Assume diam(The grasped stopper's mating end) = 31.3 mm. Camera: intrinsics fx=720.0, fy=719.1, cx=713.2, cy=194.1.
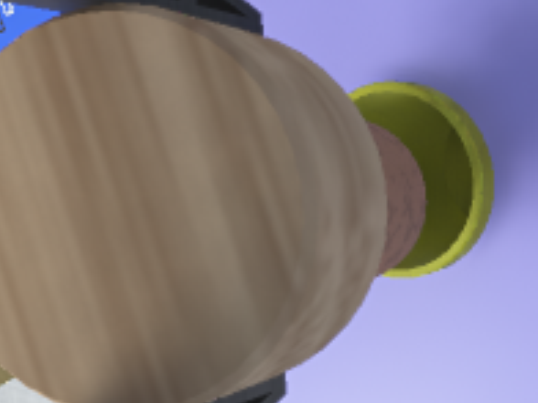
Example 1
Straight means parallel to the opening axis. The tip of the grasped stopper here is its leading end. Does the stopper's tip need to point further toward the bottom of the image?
No
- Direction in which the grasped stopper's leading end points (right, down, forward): [0.09, -0.02, 1.00]
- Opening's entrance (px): [391, 181]

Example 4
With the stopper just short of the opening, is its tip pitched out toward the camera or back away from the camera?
Back away from the camera
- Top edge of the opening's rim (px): [375, 92]
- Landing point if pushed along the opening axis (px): [392, 193]
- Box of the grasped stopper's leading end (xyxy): [271, 119, 425, 281]

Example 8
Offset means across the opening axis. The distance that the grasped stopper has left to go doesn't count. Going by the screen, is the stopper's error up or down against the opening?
The error is down on the screen.

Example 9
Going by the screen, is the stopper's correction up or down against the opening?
The correction is up on the screen.
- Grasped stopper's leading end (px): [348, 200]
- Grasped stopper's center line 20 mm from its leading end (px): [257, 205]
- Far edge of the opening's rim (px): [316, 193]
